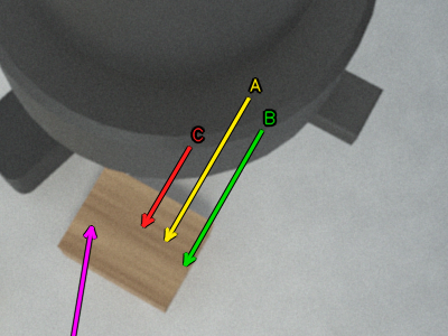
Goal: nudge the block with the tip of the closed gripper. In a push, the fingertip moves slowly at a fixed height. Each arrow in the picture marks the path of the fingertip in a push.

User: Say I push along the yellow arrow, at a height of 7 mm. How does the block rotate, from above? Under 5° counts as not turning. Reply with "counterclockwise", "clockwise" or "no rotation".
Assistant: clockwise
